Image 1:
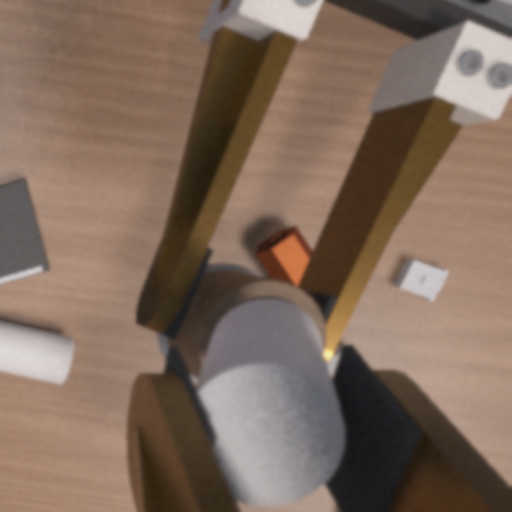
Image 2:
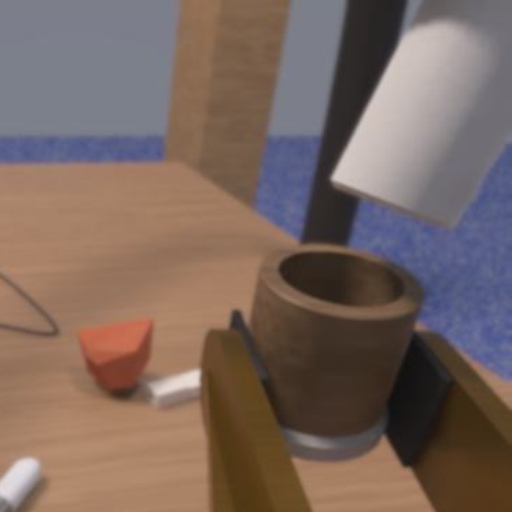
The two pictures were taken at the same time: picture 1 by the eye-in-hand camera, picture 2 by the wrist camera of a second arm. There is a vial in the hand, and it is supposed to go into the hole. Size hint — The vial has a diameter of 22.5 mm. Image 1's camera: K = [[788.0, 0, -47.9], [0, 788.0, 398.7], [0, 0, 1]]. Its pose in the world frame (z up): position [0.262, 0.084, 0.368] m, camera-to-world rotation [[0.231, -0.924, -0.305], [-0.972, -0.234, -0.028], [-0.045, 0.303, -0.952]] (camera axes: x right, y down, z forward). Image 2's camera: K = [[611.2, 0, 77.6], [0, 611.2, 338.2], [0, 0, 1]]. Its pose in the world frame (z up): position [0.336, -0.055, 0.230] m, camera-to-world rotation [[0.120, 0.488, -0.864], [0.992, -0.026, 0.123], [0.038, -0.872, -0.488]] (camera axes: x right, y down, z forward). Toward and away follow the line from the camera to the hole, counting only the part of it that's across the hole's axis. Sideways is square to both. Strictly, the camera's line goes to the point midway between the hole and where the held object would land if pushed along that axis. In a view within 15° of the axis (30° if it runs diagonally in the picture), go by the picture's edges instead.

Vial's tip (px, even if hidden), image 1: [264, 349]
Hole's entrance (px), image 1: [262, 345]
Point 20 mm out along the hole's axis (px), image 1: [299, 361]
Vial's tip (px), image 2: [388, 207]
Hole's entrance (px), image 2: [339, 276]
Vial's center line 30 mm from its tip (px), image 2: [483, 35]
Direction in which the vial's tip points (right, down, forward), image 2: [-0.34, 0.87, 0.37]
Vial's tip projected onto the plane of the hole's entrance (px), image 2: [367, 276]
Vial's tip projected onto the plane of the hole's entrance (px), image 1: [241, 338]

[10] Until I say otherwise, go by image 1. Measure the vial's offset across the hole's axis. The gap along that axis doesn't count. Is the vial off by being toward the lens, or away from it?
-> Toward the lens, 5.4 mm.

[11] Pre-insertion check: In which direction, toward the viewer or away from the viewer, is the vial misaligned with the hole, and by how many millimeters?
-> Toward the viewer, 5.4 mm

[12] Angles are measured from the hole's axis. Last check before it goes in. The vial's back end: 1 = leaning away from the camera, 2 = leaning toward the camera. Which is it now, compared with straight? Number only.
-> 2

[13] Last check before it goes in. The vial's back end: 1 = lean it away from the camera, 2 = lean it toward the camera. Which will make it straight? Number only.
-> 1

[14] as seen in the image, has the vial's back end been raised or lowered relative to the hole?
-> it's been lowered.

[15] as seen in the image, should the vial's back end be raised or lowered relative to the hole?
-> it should be raised.
